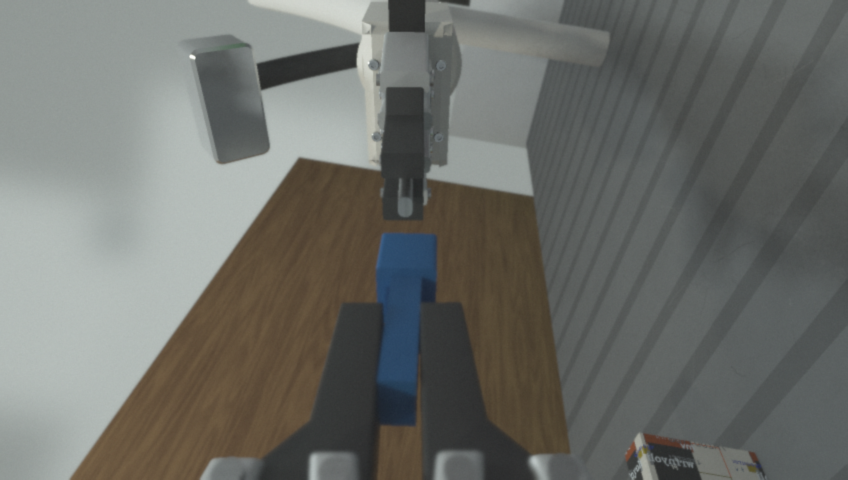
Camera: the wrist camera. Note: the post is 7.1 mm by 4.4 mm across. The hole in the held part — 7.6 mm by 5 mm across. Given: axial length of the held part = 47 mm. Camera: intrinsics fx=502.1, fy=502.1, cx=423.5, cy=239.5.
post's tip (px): (405, 207)
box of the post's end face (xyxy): [397, 197, 412, 216]
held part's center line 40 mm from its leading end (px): (399, 376)
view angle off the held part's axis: 34°
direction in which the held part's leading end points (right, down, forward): [0.02, -0.53, 0.85]
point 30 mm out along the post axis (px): (402, 266)
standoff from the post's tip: 28 mm
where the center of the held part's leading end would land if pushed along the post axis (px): (411, 206)
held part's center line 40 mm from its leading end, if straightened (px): (406, 381)
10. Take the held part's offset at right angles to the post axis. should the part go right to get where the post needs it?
no
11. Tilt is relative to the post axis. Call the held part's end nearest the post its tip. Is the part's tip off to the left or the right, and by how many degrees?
The right, 2°
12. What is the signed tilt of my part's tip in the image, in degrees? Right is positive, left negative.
2°
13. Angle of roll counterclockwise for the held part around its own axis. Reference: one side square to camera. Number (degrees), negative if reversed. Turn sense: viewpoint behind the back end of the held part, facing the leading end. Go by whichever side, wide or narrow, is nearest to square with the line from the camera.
4
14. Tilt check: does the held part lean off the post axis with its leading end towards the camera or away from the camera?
away
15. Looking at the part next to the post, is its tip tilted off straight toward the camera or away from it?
Its tip is tilted off away from the camera.
